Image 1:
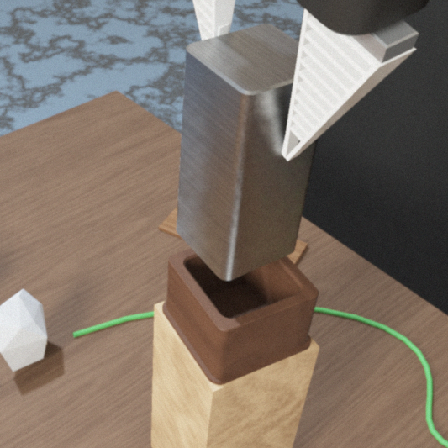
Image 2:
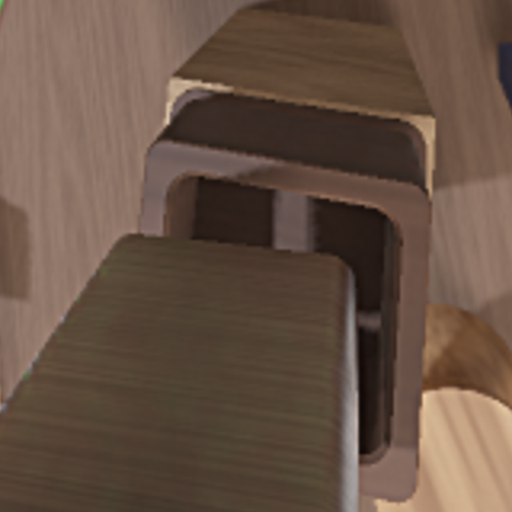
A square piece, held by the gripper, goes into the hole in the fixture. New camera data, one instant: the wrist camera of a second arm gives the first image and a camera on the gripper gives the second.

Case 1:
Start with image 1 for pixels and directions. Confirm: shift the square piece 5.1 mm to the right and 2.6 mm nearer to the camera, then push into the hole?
No. Twist the square piece 4.6° clockwise, as seen from its tail end. Then make that move, and slide it straight in.
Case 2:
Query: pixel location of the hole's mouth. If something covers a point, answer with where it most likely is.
[242, 274]
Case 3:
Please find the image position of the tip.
[234, 240]
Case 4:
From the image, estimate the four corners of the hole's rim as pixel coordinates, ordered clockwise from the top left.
[181, 260], [255, 234], [304, 289], [226, 319]
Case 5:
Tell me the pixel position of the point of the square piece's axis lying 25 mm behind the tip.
[240, 194]
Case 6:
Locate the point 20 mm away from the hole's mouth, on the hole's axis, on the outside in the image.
[246, 241]
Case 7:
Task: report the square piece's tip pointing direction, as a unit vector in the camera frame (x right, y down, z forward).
[-0.03, 0.73, 0.69]
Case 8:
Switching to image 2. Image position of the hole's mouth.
[273, 312]
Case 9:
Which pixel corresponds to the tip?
[229, 375]
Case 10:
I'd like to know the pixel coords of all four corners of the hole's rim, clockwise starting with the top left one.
[173, 173], [398, 213], [383, 465], [152, 407]
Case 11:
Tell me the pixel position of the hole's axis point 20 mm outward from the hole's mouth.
[261, 374]
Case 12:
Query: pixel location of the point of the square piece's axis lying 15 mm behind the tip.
[214, 434]
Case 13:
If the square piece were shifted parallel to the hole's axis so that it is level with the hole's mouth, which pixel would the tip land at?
[242, 321]
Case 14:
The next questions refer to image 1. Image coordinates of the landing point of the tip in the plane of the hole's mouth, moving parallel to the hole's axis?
[231, 269]
